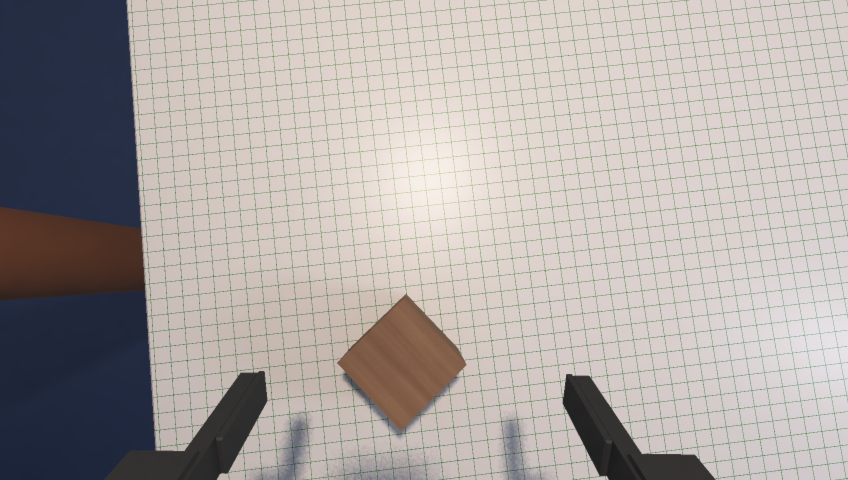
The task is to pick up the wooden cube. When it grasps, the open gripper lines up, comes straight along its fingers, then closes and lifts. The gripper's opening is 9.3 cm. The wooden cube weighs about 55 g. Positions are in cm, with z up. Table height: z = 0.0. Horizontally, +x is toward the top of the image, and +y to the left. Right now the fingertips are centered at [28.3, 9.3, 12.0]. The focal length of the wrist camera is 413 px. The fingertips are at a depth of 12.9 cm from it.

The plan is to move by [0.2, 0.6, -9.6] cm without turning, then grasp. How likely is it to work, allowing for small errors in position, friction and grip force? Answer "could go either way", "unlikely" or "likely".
could go either way

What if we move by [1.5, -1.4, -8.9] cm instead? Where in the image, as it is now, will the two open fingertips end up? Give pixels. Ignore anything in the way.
[356, 310] and [531, 312]

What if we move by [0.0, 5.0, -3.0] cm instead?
[162, 364] and [406, 367]

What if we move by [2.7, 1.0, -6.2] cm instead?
[295, 289] and [495, 291]

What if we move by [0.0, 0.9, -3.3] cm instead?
[274, 362] and [511, 364]

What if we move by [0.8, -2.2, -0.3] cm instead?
[339, 356] and [627, 359]

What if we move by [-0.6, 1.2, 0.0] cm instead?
[226, 405] and [525, 407]

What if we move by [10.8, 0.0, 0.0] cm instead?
[275, 52] and [555, 58]

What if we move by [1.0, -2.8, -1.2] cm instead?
[361, 345] and [630, 348]
